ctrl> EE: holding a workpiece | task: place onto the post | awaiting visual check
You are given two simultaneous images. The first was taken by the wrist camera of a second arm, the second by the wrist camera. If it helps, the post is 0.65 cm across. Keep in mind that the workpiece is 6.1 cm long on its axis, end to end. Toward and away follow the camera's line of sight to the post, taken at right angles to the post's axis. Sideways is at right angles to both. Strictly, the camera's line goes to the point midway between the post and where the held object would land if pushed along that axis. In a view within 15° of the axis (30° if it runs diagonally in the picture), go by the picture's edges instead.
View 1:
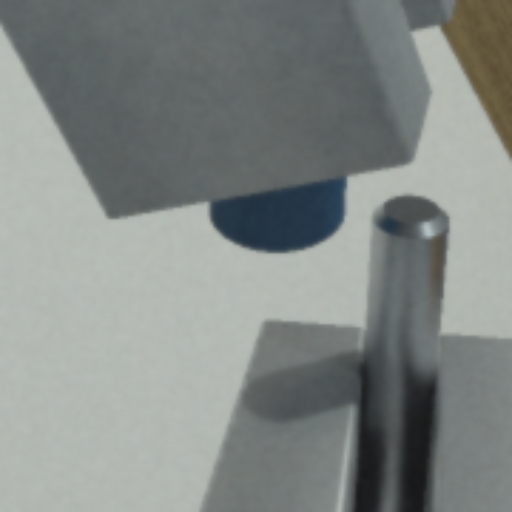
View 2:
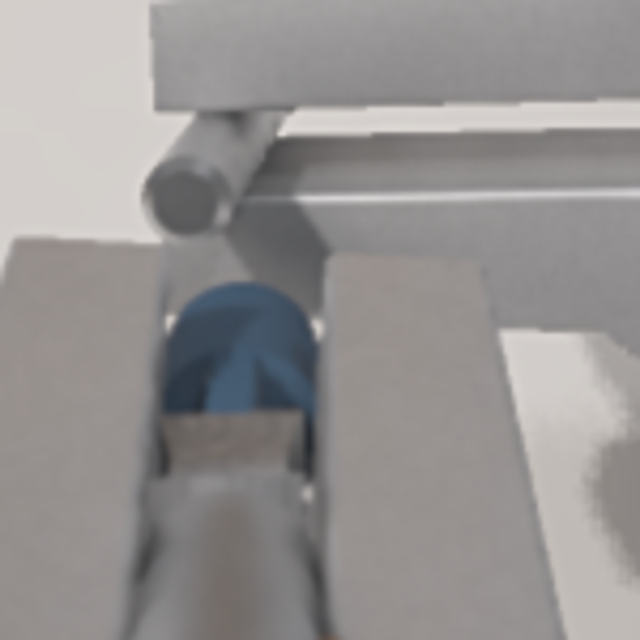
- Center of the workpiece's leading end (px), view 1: (277, 213)
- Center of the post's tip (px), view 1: (411, 209)
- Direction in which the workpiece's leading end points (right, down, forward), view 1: [-0.04, 0.84, 0.53]
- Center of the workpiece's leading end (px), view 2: (242, 356)
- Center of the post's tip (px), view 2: (184, 203)
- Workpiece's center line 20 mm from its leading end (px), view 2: (236, 463)
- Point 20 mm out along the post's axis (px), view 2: (129, 286)
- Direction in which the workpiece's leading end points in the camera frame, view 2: [0.01, -0.09, 1.00]
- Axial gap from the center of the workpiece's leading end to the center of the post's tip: 0.8 mm
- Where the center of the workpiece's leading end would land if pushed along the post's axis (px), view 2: (243, 353)
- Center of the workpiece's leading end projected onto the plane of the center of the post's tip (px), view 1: (277, 221)
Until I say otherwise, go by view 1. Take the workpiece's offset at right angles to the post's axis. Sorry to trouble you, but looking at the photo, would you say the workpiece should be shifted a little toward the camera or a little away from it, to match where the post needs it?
away
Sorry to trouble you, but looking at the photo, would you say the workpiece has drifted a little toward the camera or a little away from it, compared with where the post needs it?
toward
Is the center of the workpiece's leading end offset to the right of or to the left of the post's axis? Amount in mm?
10.9 mm left
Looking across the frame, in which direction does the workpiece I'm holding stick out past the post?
To the left.
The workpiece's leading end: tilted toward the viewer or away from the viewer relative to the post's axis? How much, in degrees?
6.8° away
